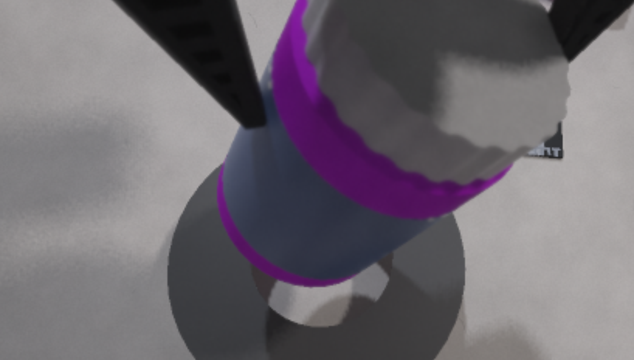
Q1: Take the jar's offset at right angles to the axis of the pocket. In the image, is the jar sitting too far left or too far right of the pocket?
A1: Left
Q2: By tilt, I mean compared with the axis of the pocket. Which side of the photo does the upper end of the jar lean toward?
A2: The right.
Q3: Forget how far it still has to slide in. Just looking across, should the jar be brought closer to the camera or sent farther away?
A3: closer
